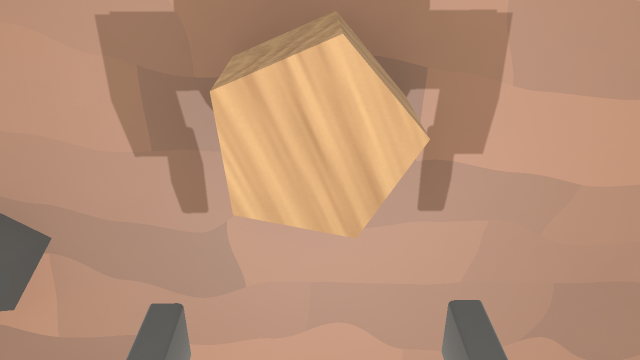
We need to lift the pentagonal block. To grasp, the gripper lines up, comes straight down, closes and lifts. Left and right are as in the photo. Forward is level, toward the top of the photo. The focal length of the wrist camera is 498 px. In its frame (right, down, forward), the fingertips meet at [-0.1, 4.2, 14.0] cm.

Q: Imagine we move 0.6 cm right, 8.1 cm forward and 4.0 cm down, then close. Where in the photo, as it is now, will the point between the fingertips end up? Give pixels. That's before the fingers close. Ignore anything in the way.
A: [337, 7]

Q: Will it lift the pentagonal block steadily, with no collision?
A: No.
